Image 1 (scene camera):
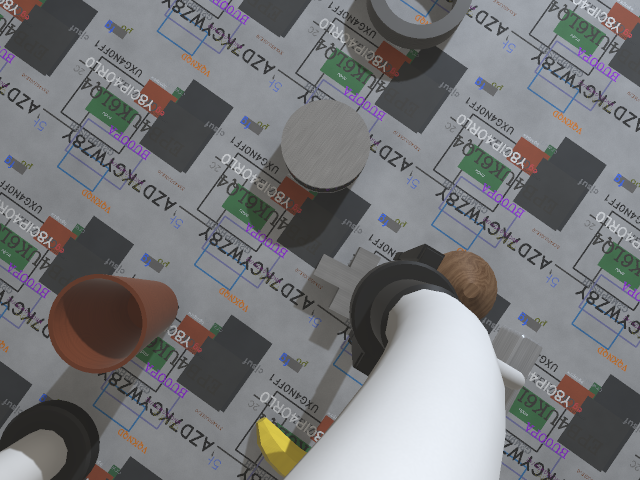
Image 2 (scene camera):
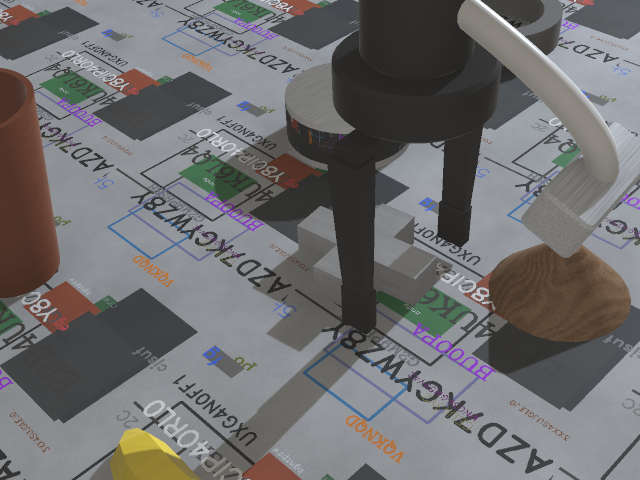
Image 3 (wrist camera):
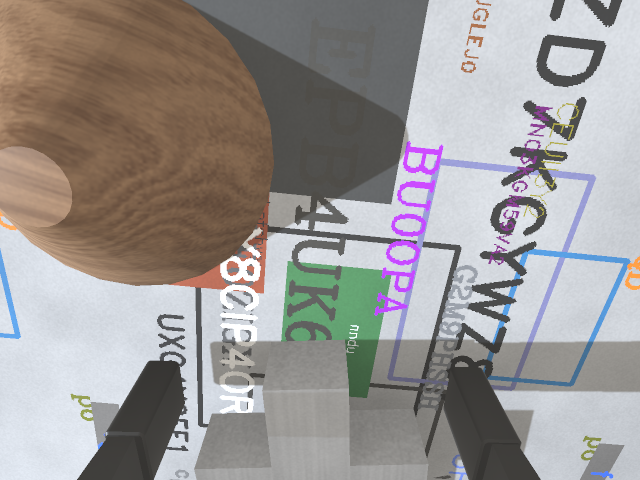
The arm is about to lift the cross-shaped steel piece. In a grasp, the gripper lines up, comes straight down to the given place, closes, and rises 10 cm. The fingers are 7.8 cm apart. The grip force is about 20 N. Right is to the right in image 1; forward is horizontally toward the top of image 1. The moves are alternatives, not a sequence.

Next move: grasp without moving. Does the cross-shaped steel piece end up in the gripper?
Yes

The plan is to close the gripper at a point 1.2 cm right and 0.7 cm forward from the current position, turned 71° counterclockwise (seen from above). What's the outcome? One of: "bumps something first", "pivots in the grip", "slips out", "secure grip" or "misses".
bumps something first

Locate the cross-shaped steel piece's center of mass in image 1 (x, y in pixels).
(354, 282)

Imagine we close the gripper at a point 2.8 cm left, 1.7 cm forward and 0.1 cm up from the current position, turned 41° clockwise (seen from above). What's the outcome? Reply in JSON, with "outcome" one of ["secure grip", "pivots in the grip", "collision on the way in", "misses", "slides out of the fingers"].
{"outcome": "secure grip"}

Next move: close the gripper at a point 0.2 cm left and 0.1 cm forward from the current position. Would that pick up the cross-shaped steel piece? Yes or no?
Yes

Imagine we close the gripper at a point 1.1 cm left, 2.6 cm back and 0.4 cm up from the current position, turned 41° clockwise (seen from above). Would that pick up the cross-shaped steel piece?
No

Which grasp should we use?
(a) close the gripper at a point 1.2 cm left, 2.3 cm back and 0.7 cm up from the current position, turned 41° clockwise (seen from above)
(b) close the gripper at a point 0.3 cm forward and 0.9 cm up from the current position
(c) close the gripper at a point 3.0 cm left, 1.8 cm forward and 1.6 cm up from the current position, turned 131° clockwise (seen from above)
(b)

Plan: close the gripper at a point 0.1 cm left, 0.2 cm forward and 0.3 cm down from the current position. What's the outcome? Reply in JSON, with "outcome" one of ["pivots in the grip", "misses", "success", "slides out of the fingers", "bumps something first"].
{"outcome": "success"}

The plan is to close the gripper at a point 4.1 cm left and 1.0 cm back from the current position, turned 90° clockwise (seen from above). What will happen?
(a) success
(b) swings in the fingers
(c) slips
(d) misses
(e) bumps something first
a

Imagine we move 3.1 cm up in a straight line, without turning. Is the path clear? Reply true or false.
true
